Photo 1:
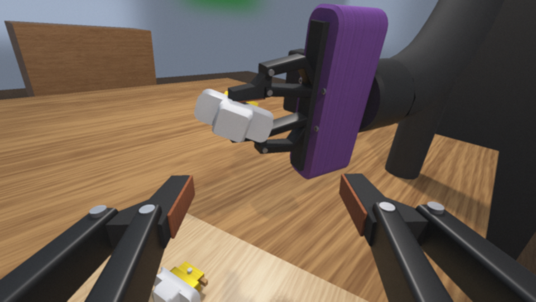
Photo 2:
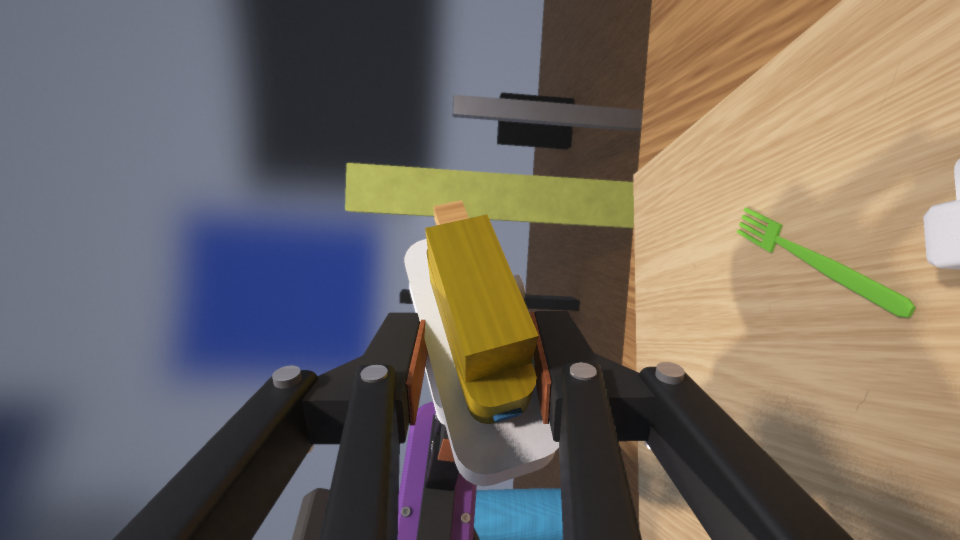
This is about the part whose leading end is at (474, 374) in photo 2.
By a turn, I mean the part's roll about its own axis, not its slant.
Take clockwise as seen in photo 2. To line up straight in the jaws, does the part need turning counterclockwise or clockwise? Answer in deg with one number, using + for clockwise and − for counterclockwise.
+17
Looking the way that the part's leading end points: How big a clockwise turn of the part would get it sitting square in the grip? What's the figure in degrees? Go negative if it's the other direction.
+17
